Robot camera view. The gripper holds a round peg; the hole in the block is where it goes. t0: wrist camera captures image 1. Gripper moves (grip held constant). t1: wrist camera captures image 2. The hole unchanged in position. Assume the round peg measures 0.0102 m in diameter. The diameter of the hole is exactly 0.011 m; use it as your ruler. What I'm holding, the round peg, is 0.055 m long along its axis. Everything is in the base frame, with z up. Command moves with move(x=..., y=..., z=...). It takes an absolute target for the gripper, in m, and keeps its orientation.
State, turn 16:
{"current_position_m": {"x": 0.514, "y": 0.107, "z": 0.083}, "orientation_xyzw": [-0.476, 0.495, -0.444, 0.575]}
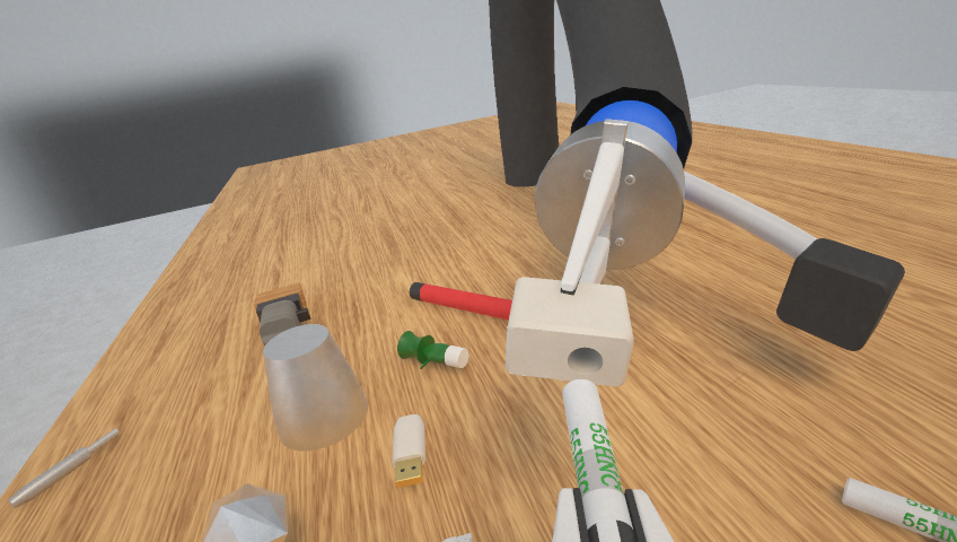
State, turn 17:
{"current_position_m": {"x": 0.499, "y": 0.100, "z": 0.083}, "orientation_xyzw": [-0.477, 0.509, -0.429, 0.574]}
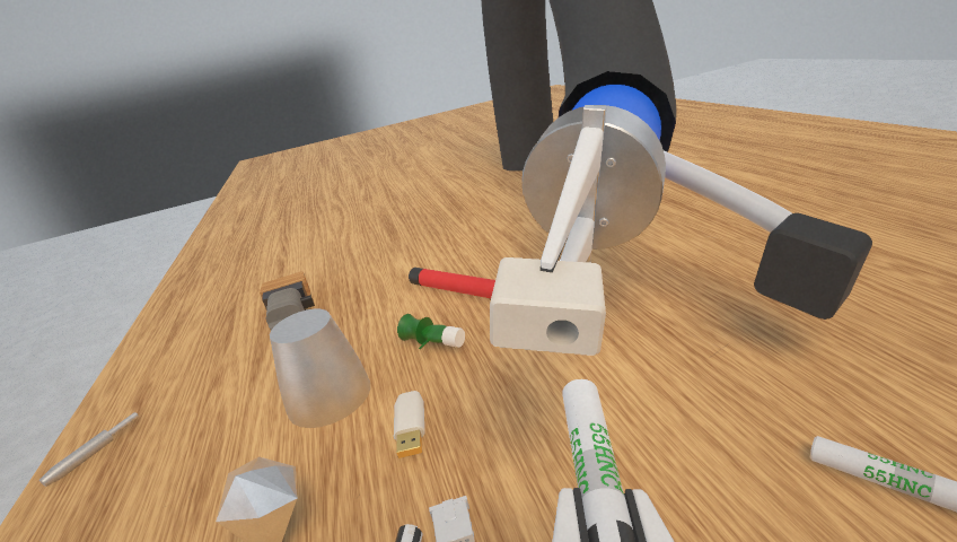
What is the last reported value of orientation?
[-0.477, 0.509, -0.429, 0.574]
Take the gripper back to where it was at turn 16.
move(x=0.514, y=0.107, z=0.083)
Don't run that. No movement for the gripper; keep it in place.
move(x=0.499, y=0.100, z=0.083)
